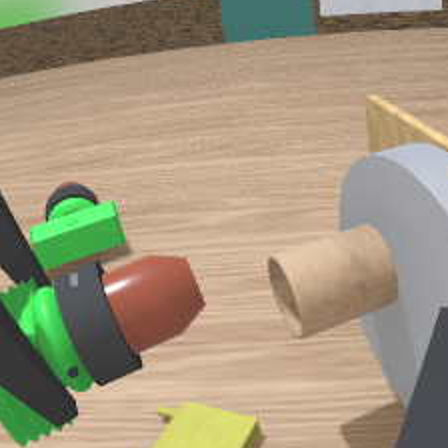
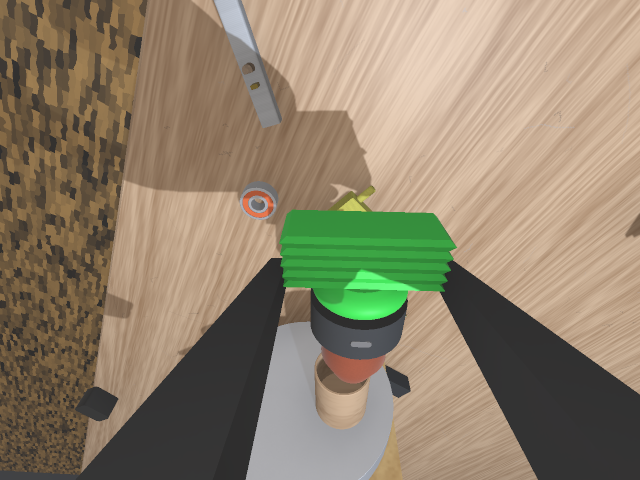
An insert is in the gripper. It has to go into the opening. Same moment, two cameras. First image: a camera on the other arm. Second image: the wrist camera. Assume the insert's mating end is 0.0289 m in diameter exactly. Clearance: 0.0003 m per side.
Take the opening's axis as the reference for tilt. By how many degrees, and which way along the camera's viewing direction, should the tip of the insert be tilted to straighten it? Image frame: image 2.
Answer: 6° away from the camera

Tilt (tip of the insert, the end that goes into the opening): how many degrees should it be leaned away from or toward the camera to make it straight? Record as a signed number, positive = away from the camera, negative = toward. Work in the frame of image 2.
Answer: 6°

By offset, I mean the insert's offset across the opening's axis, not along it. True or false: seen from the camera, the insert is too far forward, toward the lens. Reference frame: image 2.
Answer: True
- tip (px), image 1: [195, 281]
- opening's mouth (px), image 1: [284, 298]
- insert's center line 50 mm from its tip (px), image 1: [62, 339]
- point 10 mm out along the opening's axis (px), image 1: [258, 307]
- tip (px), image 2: [351, 366]
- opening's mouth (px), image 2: [342, 368]
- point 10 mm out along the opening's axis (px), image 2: [343, 357]
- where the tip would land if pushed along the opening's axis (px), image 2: [348, 398]
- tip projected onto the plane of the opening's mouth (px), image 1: [274, 254]

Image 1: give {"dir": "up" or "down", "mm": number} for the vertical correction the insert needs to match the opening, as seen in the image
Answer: {"dir": "down", "mm": 15.7}

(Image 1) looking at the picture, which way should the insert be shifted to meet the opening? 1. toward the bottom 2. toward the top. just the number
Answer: 1
